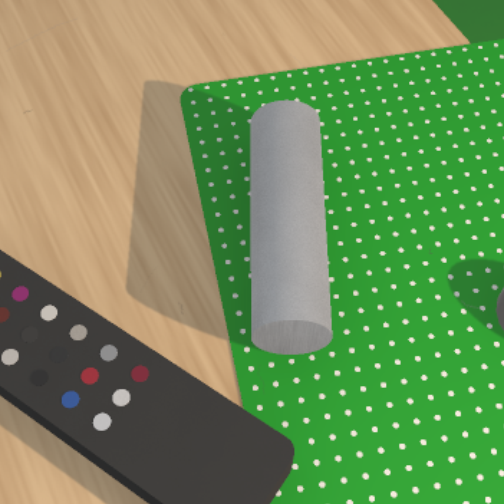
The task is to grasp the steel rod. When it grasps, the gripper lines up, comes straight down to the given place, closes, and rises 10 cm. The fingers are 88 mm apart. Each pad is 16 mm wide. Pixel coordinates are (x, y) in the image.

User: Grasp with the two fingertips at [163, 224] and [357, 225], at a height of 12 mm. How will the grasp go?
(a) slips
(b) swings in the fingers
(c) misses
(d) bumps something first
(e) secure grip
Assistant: e
